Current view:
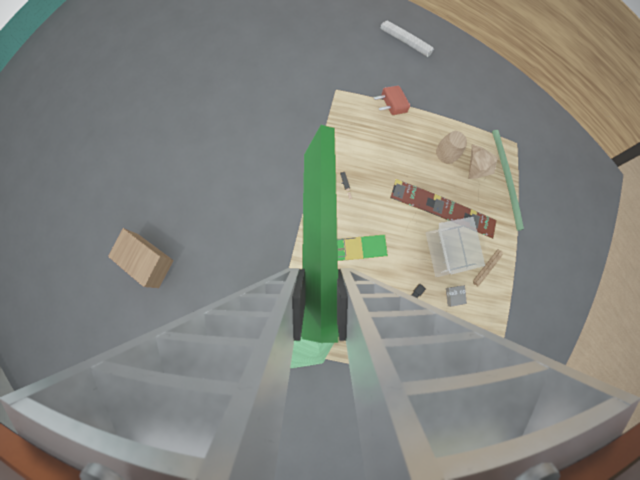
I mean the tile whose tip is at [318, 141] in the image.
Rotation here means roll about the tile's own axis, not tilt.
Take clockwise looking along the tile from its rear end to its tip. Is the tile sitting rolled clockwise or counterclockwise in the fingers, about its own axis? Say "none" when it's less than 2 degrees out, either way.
clockwise
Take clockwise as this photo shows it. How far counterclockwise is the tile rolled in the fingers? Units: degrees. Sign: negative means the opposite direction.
-19
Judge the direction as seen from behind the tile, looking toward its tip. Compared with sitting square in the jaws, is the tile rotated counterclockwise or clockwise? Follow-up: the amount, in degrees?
clockwise, 19 degrees
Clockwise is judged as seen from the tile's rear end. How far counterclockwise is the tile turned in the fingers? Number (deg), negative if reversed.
-19
